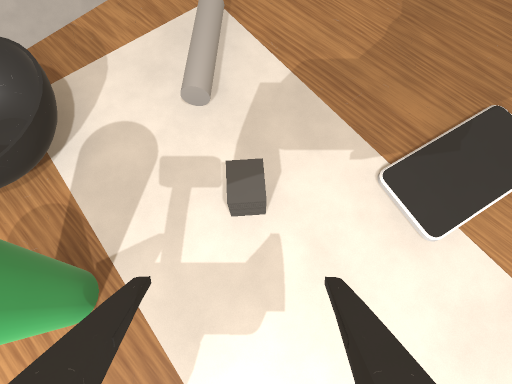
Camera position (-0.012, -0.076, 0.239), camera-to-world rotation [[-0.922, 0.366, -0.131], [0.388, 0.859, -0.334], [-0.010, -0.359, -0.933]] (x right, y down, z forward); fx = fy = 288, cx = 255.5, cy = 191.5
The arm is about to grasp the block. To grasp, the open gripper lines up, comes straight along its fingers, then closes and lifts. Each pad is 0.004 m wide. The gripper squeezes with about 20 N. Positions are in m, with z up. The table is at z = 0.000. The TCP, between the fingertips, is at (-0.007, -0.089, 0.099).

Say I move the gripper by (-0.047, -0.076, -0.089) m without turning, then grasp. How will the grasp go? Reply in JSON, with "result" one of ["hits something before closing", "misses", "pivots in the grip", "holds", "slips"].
{"result": "holds"}
